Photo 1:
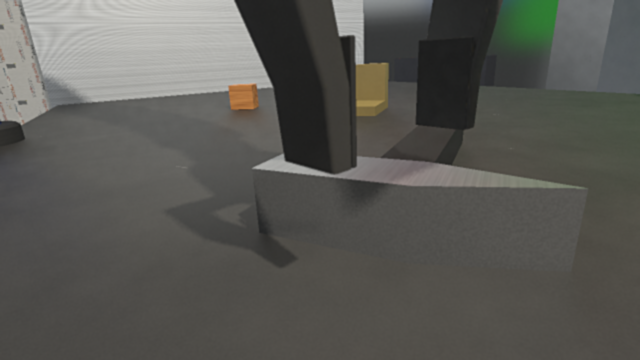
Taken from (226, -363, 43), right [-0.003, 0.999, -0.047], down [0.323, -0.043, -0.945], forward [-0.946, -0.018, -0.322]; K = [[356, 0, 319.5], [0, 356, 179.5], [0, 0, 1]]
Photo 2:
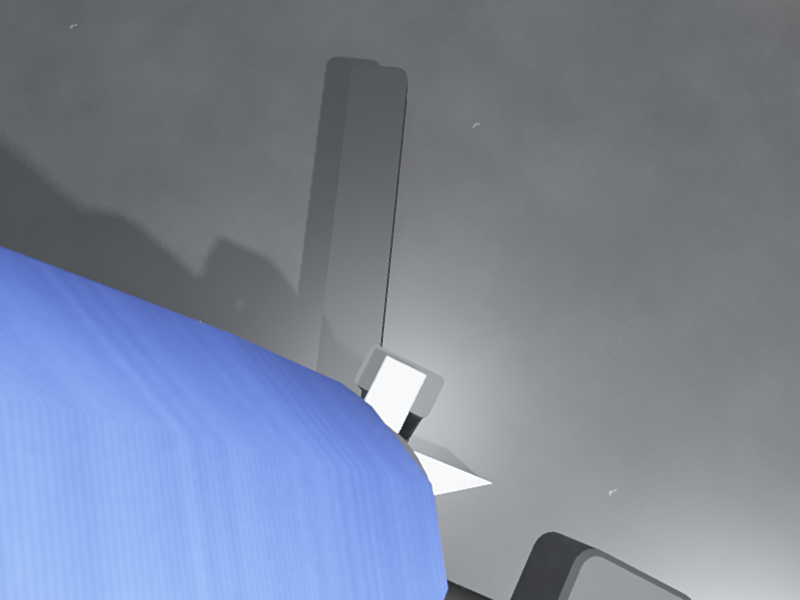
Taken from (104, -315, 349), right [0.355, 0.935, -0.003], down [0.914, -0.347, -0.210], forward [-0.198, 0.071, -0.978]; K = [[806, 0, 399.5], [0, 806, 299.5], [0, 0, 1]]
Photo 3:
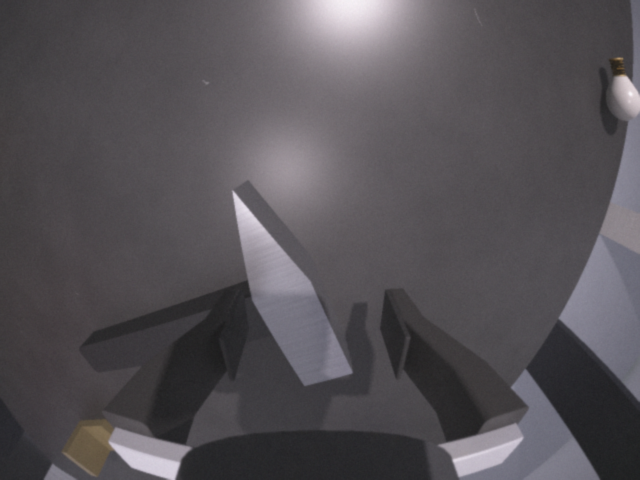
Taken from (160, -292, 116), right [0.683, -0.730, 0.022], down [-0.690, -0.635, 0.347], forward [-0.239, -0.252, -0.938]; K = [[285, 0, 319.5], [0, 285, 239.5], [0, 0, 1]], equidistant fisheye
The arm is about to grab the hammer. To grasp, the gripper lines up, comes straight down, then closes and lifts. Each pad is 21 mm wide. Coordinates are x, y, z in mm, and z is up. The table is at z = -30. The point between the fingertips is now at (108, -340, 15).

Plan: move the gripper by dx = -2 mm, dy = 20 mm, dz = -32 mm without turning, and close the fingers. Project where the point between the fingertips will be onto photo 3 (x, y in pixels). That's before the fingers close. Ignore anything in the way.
(281, 255)

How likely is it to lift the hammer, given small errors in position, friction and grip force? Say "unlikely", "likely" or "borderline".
borderline

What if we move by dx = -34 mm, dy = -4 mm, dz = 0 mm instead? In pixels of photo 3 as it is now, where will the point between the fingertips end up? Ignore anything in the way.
(272, 357)

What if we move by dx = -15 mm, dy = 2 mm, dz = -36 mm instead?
(292, 287)

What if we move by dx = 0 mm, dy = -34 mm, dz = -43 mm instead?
(356, 302)
